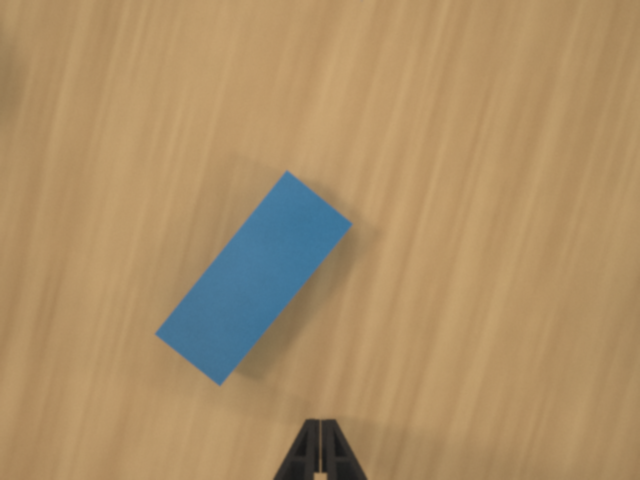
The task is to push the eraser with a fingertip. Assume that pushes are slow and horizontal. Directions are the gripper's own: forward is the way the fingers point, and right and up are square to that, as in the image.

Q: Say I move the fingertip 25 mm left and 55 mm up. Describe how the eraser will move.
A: It slides, and turns clockwise by about 40° (seen from above).

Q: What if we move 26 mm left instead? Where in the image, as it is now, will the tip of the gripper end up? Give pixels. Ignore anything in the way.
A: (236, 429)

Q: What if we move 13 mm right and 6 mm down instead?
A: (361, 450)
